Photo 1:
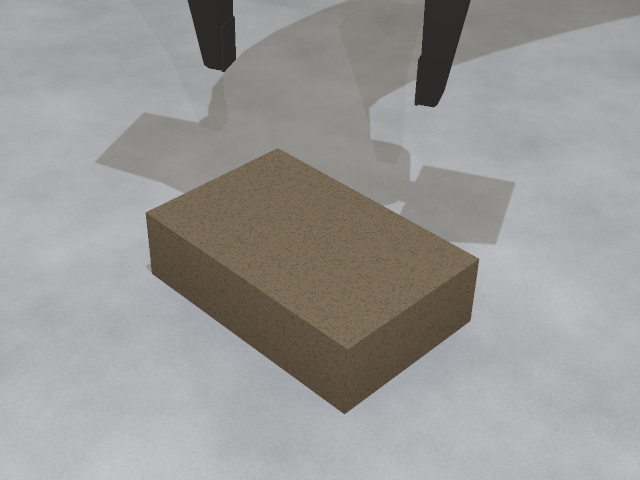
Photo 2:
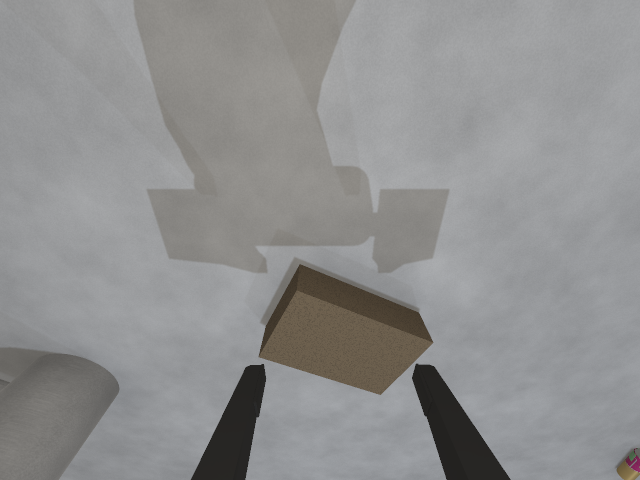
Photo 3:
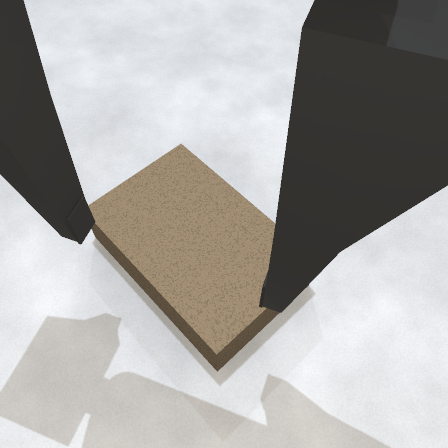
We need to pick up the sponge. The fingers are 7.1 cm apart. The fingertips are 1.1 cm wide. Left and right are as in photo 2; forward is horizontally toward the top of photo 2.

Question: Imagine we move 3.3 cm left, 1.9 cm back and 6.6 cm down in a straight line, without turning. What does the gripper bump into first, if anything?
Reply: The sponge
